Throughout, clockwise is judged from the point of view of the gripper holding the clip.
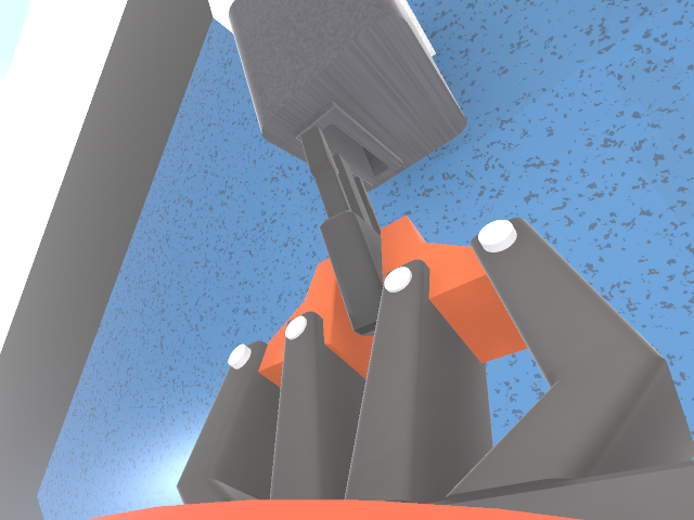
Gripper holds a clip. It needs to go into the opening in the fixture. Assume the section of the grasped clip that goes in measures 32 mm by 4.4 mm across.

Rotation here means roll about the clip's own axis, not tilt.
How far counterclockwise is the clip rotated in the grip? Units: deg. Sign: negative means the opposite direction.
-9
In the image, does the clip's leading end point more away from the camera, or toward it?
away
